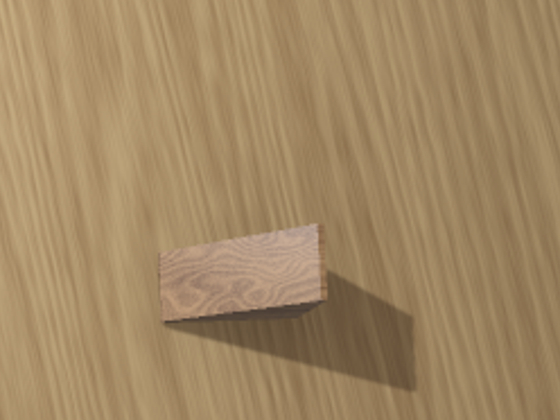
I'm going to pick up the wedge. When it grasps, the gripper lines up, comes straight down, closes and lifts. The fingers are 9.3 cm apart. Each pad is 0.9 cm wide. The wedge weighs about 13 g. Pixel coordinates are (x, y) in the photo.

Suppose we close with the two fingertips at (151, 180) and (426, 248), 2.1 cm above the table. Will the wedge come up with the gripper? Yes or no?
No
